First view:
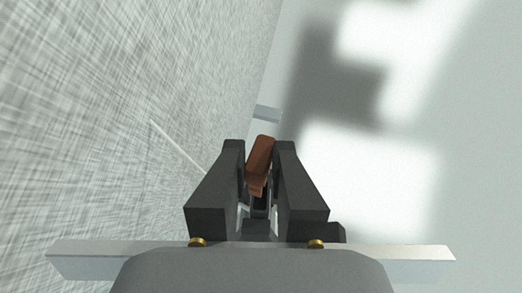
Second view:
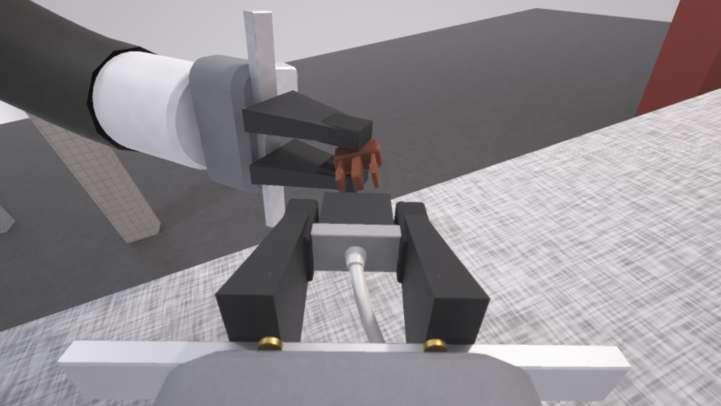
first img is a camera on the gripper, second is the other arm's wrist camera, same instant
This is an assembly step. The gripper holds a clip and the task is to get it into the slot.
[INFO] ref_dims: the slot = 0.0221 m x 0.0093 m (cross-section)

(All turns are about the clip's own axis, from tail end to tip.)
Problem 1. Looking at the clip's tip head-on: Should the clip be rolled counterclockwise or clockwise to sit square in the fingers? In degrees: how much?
17 deg clockwise
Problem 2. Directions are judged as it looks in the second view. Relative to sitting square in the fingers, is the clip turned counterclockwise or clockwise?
Counterclockwise
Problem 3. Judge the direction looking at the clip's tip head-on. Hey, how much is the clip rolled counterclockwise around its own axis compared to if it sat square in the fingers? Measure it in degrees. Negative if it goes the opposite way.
17
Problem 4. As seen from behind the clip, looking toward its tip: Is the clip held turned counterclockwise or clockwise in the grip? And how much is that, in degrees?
17 deg clockwise
